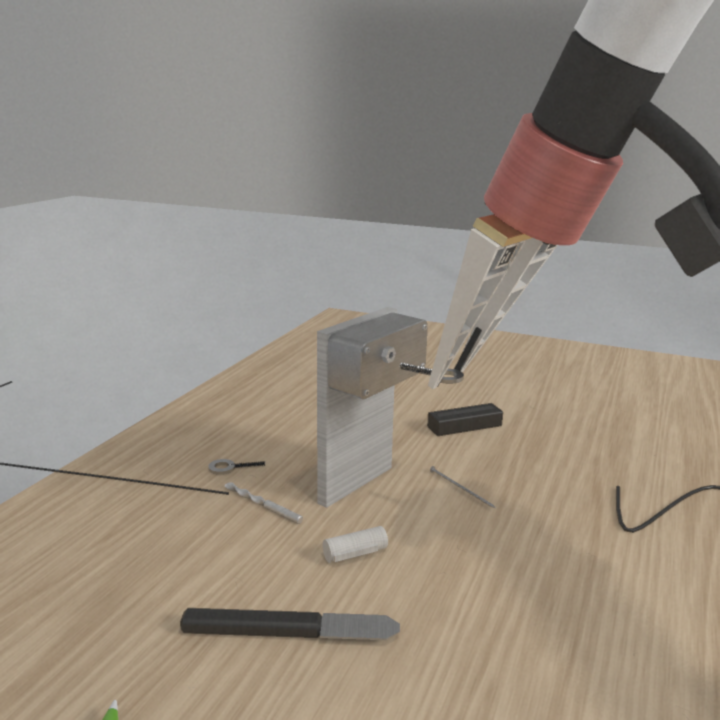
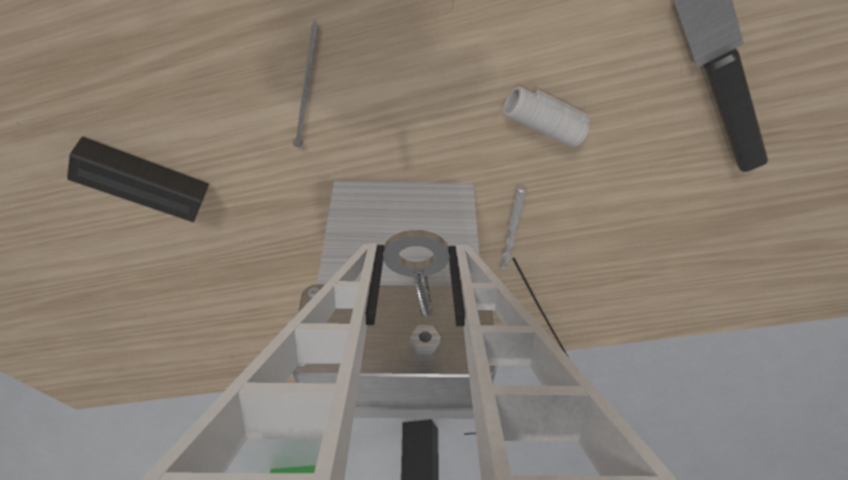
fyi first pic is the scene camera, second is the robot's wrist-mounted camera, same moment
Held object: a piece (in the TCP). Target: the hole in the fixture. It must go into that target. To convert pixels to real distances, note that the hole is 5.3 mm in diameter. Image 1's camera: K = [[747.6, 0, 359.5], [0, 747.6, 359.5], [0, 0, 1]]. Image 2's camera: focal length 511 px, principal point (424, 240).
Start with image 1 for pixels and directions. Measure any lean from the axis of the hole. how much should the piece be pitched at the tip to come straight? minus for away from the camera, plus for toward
-6°
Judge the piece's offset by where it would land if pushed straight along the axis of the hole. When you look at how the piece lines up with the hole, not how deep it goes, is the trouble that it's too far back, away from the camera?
Yes
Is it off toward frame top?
No
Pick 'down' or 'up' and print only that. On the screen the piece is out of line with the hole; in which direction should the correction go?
up
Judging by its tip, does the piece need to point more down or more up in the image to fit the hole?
up
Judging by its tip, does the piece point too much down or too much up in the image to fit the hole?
down
